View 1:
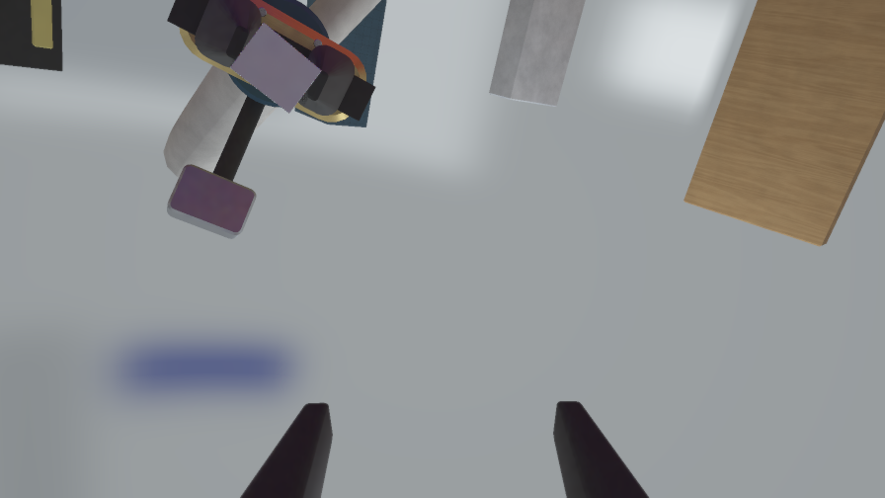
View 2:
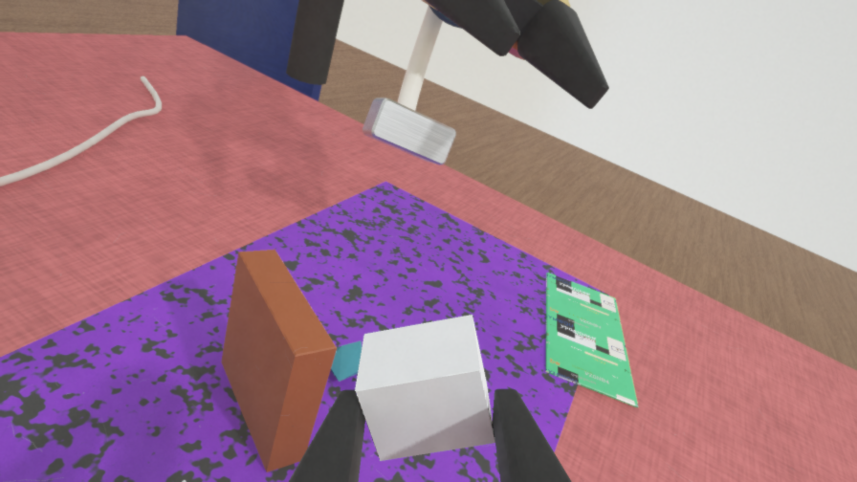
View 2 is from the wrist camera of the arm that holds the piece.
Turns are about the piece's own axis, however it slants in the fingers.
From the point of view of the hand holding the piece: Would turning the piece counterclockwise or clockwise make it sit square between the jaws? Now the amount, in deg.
11.6 degrees clockwise
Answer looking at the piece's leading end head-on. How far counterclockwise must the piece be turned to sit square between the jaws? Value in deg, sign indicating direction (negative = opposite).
+11.6
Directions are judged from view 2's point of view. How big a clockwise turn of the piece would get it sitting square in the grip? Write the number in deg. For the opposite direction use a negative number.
+11.6
